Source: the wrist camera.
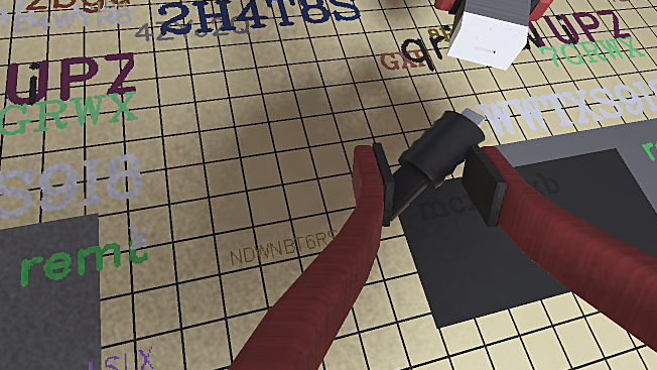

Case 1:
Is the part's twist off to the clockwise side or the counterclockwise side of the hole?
counterclockwise

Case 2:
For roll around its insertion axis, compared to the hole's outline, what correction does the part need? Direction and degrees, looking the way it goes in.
Clockwise 21°

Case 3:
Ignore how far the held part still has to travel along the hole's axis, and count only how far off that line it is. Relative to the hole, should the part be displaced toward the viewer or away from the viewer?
Away from the viewer

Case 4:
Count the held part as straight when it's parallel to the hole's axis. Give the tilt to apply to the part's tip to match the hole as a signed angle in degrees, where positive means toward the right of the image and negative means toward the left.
-30°

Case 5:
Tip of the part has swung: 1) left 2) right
2

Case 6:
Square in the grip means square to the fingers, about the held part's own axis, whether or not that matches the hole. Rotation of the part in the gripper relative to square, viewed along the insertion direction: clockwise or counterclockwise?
Counterclockwise

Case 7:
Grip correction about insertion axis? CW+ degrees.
+25°
